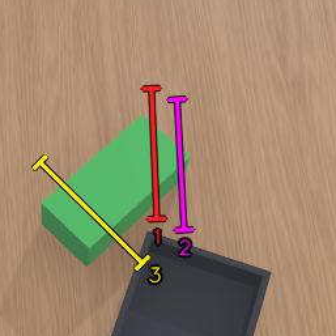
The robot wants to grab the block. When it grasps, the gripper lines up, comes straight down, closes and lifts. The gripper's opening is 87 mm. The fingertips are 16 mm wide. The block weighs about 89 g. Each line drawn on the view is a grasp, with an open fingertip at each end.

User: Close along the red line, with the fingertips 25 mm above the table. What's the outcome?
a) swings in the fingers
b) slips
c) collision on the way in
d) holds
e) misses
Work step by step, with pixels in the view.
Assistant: Open fingertips: [156, 218] and [151, 88]
Way in: clear.
The fingers overlap it by 5 mm from their tips.
They meet a corner or a slope.
That's too steep for friction to hold.
Answer: b
